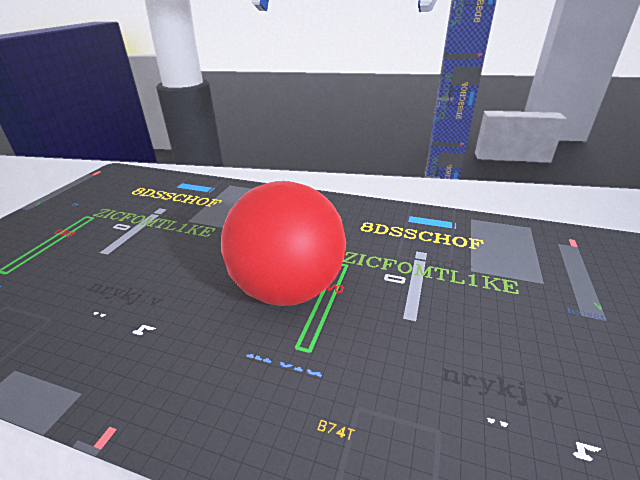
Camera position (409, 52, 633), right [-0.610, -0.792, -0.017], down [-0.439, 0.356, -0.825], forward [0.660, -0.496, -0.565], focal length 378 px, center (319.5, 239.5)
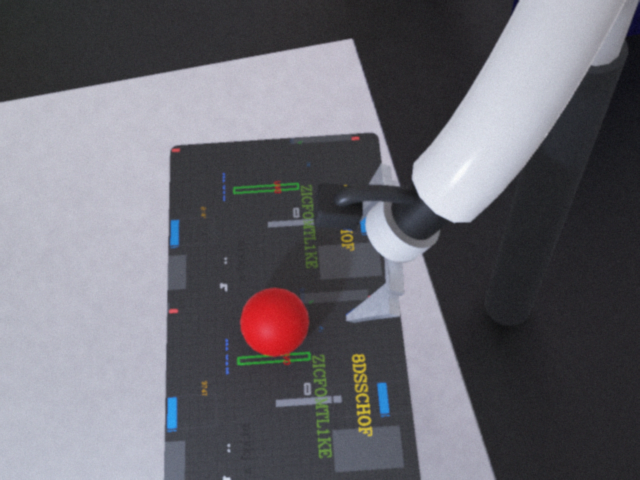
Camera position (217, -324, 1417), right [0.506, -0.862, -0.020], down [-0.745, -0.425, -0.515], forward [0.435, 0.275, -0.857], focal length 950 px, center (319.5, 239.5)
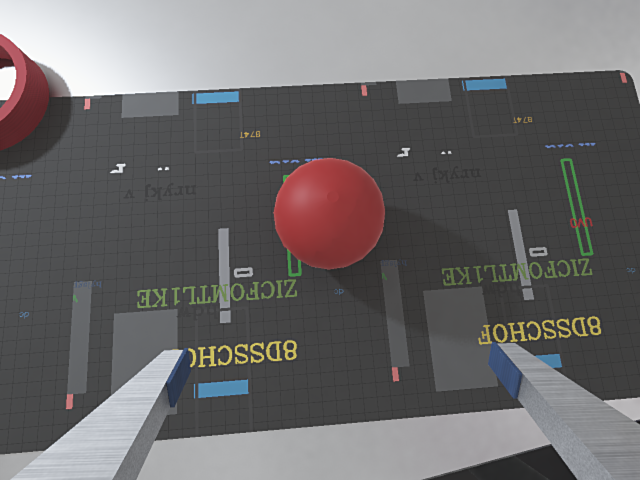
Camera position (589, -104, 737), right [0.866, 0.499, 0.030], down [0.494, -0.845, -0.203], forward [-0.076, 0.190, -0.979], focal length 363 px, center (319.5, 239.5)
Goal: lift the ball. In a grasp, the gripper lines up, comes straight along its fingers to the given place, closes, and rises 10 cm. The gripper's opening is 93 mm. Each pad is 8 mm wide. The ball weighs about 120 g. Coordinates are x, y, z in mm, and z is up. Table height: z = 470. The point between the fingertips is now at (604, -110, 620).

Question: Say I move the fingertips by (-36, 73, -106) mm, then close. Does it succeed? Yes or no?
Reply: Yes

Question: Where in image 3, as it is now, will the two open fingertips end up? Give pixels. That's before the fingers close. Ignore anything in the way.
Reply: (261, 206) and (406, 205)

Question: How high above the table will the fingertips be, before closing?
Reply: 44 mm

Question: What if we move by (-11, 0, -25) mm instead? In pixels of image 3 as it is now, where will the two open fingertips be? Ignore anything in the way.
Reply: (187, 336) and (432, 331)

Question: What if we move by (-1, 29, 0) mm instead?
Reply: (237, 276) and (521, 272)

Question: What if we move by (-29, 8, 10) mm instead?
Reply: (108, 287) and (426, 282)

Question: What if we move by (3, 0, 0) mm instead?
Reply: (197, 363) and (496, 357)

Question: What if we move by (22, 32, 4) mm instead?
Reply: (304, 303) and (599, 298)

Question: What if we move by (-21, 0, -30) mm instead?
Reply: (170, 322) and (406, 318)

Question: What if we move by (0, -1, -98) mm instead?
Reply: (243, 340) and (406, 337)

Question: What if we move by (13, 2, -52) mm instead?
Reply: (254, 356) and (460, 352)
